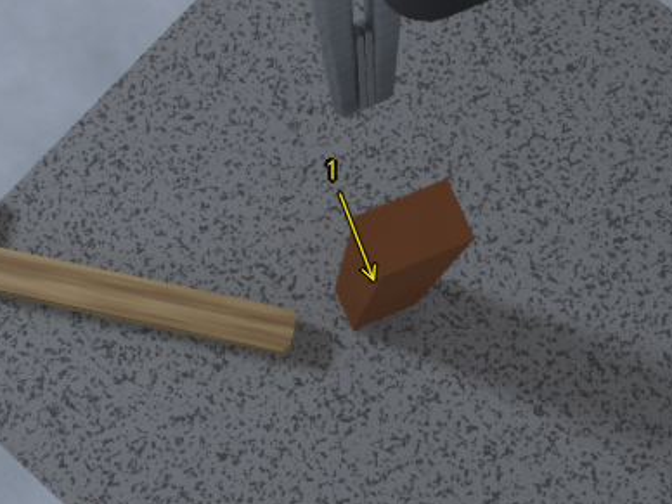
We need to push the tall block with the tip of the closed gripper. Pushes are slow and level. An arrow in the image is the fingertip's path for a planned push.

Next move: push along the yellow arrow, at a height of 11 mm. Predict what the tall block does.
It slides along with almost no turn.
